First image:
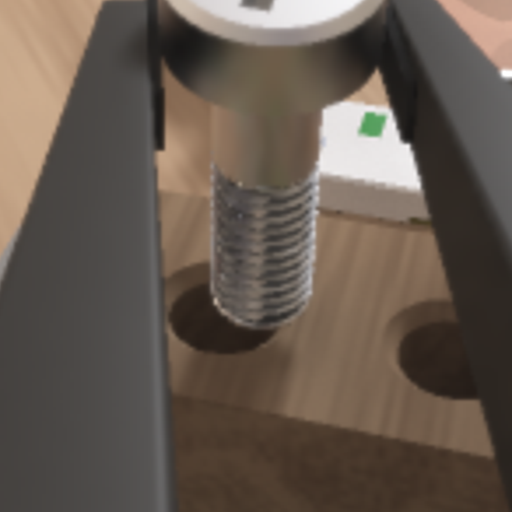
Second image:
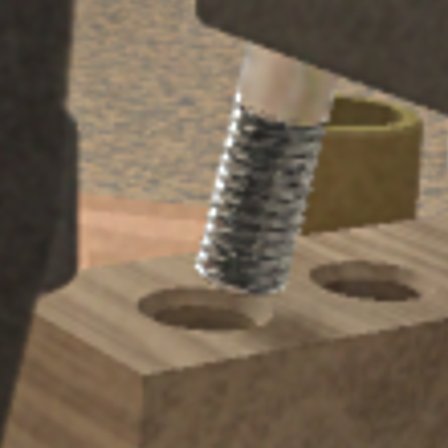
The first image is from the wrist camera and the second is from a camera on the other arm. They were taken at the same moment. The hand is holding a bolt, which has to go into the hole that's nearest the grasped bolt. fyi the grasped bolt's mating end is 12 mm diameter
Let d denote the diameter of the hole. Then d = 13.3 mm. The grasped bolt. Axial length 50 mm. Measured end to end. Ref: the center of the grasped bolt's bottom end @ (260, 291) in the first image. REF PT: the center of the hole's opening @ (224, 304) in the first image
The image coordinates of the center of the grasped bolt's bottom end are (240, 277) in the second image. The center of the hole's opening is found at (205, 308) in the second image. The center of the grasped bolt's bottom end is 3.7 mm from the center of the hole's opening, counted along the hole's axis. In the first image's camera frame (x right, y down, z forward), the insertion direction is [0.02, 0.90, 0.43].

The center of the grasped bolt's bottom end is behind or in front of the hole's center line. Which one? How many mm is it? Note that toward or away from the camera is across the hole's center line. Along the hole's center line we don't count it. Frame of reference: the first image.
in front, 1.9 mm
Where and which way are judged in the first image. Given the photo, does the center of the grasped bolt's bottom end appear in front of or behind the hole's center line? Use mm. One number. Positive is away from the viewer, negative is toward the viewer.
-1.9
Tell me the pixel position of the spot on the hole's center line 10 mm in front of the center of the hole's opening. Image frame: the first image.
(224, 237)
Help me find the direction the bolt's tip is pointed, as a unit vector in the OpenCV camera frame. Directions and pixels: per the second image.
[-0.21, 0.95, 0.24]
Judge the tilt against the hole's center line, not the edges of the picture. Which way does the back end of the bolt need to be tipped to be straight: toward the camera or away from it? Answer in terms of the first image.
The back end needs to be tipped away from the camera.
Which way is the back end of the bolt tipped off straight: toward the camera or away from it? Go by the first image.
The back end is tipped toward the camera.
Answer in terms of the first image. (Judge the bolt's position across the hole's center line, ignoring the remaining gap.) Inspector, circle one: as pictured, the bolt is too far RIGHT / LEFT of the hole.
Right
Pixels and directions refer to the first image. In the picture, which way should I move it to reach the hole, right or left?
left
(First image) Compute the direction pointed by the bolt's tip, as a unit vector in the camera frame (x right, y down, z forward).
[0.02, 0.80, 0.60]
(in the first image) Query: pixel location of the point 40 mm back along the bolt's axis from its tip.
(270, 35)
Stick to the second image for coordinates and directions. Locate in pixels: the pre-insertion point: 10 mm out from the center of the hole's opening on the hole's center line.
(209, 230)
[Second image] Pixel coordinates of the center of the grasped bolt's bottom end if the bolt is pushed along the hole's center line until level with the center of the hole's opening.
(238, 305)
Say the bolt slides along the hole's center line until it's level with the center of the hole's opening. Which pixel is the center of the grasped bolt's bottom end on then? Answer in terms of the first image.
(260, 316)
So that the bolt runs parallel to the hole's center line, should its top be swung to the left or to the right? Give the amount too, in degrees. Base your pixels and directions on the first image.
left, 1°
